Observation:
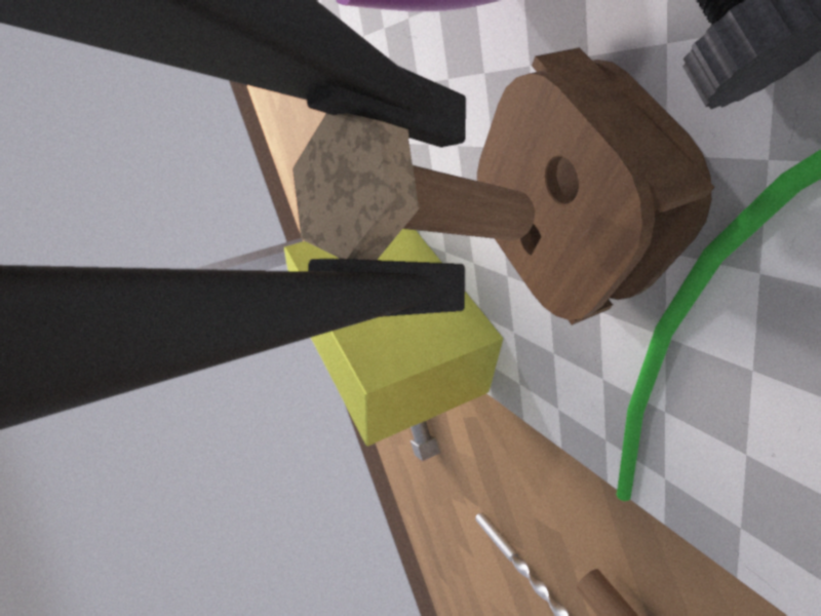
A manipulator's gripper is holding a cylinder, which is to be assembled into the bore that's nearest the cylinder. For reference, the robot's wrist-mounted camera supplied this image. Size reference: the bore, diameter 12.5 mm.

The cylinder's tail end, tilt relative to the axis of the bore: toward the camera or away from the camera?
toward

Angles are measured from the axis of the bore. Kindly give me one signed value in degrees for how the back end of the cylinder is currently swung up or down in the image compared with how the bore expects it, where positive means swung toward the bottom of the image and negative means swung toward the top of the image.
-14°

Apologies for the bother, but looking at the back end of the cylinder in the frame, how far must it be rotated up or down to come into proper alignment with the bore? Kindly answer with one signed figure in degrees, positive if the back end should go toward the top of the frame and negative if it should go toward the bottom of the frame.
-14°

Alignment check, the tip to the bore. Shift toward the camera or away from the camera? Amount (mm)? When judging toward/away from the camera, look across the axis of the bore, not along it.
away, 3 mm

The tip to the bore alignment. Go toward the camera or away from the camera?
away
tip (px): (512, 215)
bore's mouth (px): (561, 181)
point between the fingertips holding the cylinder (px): (452, 205)
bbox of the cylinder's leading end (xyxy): [491, 190, 534, 240]
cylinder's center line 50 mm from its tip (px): (368, 190)
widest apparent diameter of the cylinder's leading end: 51 px
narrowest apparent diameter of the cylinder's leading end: 43 px
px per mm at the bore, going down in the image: 3.8
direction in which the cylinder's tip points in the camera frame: [0.65, -0.04, 0.75]
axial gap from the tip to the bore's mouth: 19 mm
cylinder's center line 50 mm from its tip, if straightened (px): (322, 275)
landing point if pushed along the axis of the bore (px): (572, 196)
